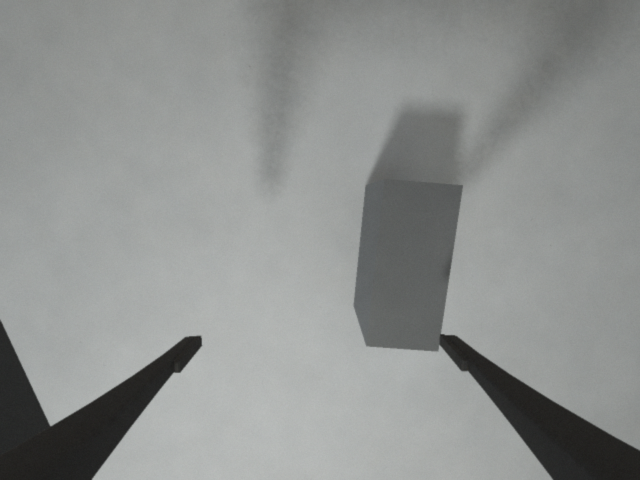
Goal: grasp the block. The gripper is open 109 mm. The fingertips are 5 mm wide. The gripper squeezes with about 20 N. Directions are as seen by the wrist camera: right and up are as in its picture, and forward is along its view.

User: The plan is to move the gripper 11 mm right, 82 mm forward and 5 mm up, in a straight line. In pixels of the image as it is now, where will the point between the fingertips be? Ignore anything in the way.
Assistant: (335, 293)

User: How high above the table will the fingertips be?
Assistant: 8 mm

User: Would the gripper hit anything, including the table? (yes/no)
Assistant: yes

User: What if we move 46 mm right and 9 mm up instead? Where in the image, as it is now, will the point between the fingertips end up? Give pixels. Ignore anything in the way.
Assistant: (420, 319)

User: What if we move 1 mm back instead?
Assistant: (320, 340)

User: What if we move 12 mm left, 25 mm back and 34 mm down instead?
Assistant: (287, 456)
